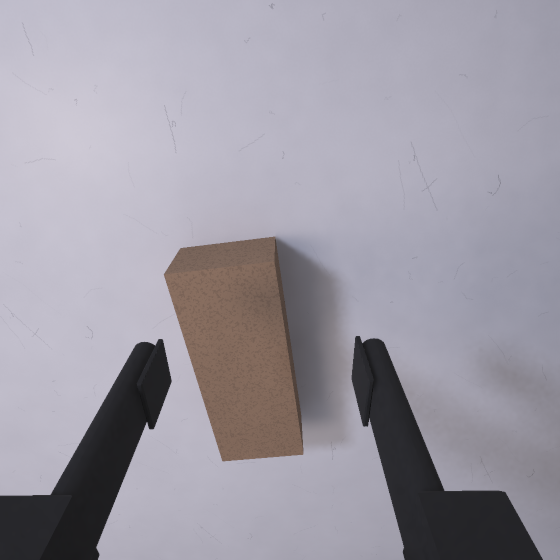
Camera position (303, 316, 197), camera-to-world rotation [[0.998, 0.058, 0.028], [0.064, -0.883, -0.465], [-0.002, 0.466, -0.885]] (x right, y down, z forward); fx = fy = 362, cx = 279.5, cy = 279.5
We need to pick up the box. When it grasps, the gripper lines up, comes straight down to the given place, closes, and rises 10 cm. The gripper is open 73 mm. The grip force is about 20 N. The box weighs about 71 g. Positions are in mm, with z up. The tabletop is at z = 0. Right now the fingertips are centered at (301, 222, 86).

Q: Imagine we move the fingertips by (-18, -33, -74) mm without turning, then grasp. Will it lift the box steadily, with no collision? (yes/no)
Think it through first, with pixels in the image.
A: Open fingertips: (175, 320) and (294, 319)
Their height above the table: 12 mm
Way in: clear.
The fingers overlap it by 23 mm from their tips.
Width at the pads: 59 mm
Once gripped, the pads press on it about 5° from head-on.
Weight: about 71 g
Center of mass: (246, 358), 26 mm horizontally from the middle of where it's gripped
The pads can hold that.
Answer: yes

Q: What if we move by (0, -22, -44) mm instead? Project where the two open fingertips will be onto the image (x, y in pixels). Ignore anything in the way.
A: (193, 337) and (332, 335)

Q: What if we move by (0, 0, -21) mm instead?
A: (181, 328) and (344, 326)

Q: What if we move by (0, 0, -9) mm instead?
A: (174, 346) and (348, 343)

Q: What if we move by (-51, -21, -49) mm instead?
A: (99, 326) and (235, 324)
